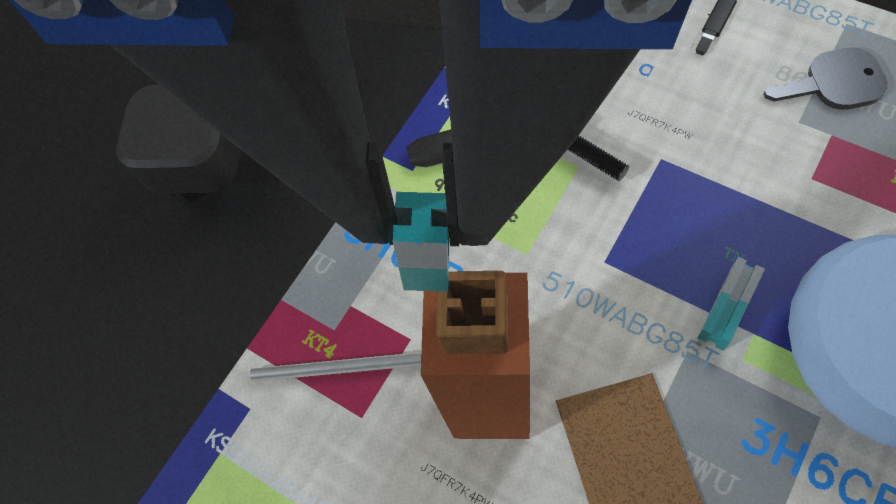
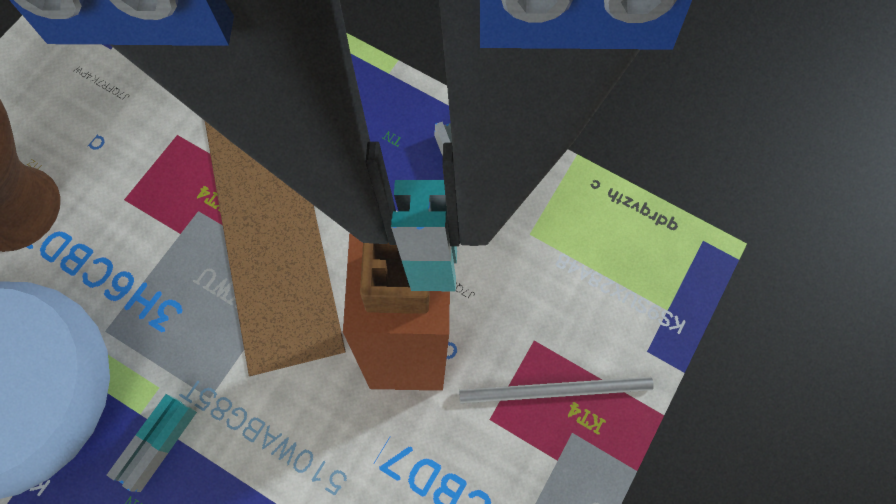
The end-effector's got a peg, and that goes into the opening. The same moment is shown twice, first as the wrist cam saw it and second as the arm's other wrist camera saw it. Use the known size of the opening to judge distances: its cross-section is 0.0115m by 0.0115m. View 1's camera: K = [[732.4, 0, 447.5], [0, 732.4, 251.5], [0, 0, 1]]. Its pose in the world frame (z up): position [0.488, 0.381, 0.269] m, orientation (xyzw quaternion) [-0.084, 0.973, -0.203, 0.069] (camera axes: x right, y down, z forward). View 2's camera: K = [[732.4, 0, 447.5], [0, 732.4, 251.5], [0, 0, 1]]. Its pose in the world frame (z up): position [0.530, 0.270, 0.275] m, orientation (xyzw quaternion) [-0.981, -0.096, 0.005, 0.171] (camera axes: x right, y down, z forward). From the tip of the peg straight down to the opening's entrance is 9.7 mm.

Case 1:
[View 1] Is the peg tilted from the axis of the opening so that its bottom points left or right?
Left

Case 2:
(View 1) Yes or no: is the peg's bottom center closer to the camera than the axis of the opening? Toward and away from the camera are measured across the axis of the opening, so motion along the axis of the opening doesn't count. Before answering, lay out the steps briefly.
View 1: bottom at (426, 269), opening at (471, 302)
View 2: bottom at (434, 270), opening at (395, 264)
Let g be the gap along the axis, d the offset away from view 1's camera, and s the offset to the right in view 1
s ≈ -8.0 mm
In view 1 it looks 9.4 mm out along the axis: 0.35 g + 0.93 d + 0.06 s = 9.4
In view 2 it looks -2.6 mm out along the axis: 0.32 g - 0.94 d - 0.09 s = -2.6
Solving: g = 9.9 mm, d = 6.9 mm
Answer: No

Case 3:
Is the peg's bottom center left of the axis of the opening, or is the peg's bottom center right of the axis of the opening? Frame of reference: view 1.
Left

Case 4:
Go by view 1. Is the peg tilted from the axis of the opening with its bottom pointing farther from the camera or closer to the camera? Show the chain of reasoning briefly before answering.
Bottom at (426, 269)
30 mm back along its center line: (421, 221)
If it were straight, that would be at (407, 209)
The difference has a component of 14.8 px closer to the camera
At about 4.62 px/mm, that's 14.8 / 4.62 = 3.2 mm
Its back end leans asin(3.2 / 30) = 6° that way, so its bottom points farther from the camera
Answer: Farther
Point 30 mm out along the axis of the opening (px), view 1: (460, 251)
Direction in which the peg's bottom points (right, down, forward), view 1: [0.01, 0.33, 0.94]
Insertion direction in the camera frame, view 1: [0.10, 0.41, 0.91]
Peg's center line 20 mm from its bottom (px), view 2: (425, 232)
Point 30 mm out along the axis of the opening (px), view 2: (389, 217)
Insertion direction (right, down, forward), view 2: [-0.02, 0.34, 0.94]
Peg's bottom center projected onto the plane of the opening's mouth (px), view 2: (434, 283)
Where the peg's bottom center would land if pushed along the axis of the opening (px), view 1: (431, 285)

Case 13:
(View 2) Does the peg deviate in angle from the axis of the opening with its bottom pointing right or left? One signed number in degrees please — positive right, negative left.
5
